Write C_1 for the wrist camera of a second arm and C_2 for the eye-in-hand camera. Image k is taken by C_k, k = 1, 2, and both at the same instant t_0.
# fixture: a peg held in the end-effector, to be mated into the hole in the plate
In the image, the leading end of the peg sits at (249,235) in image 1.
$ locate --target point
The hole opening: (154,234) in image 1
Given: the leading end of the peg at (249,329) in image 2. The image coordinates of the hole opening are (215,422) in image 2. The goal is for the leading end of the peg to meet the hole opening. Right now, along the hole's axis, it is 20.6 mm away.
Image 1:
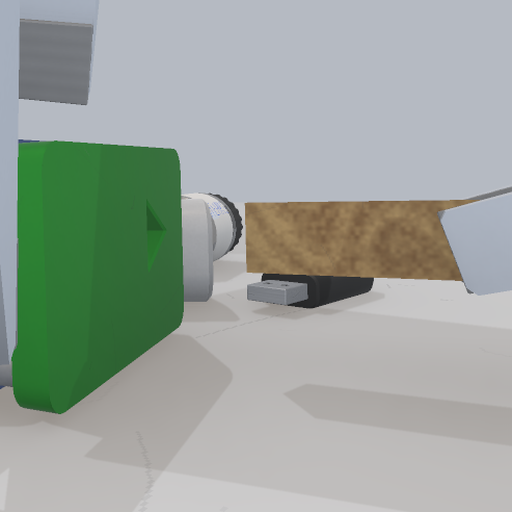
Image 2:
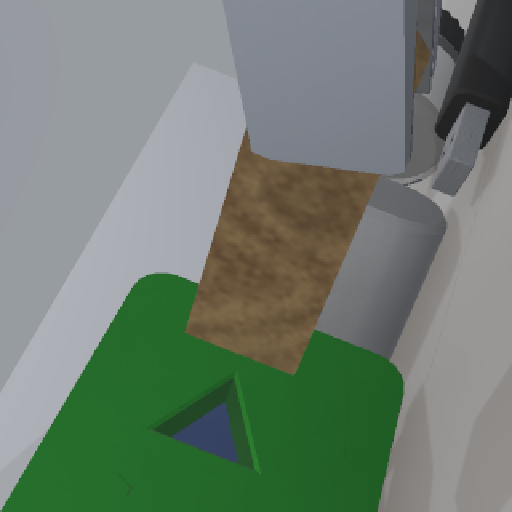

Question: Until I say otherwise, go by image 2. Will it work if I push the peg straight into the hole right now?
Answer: Yes. It's lined up and straight, so push it straight in.
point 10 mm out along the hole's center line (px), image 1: (198,234)
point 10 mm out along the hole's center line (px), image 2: (230,379)
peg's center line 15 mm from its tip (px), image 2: (279,248)
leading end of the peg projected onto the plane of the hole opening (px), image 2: (215,422)
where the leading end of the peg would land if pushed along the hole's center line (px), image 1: (154,234)
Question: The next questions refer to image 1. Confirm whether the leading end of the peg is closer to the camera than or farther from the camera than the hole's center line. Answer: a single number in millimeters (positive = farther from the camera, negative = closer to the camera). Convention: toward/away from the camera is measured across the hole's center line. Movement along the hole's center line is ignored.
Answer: 0.0
